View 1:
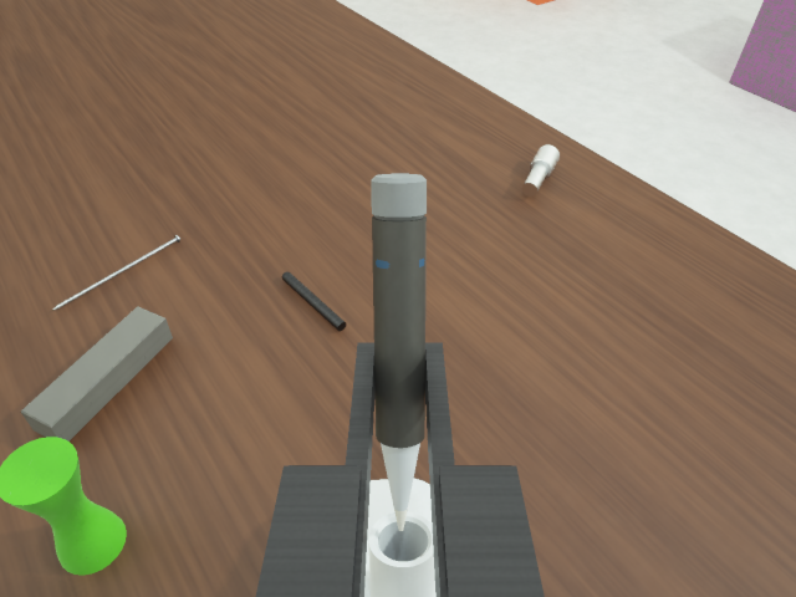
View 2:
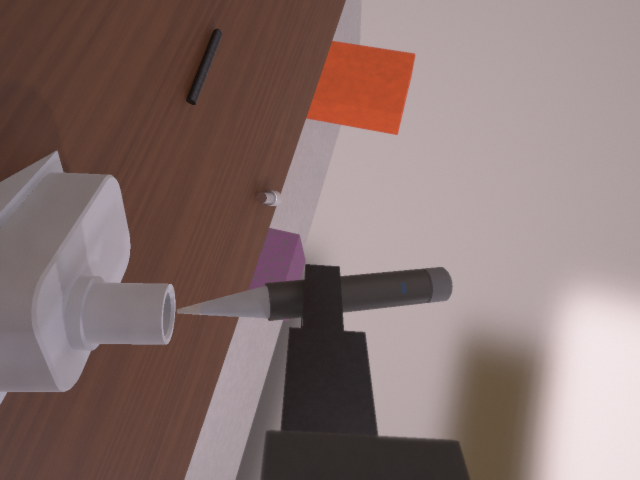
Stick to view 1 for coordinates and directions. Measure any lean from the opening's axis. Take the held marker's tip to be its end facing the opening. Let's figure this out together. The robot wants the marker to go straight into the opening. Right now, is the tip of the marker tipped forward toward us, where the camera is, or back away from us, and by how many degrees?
Forward toward us, 10 degrees.
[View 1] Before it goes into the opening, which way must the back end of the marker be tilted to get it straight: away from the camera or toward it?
The back end must be tilted 10° toward the camera.
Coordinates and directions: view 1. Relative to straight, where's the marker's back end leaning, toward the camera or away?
It's leaning away from the camera.
